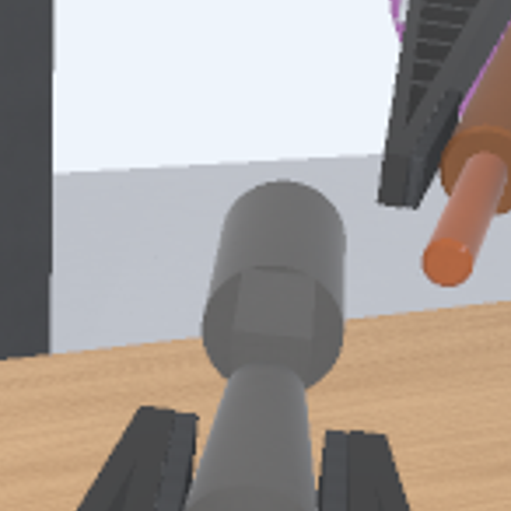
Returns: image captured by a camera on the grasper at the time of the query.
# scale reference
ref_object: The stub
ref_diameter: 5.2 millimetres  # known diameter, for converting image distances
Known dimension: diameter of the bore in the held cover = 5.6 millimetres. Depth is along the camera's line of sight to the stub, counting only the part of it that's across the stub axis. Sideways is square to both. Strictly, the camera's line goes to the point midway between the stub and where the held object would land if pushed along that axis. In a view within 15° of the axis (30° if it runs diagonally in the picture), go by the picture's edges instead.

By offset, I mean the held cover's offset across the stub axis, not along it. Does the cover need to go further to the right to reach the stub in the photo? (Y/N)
Y

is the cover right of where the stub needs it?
no

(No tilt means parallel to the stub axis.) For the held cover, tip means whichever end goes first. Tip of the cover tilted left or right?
Left

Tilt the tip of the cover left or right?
Right

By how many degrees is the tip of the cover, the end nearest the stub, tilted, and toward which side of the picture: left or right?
10° to the left
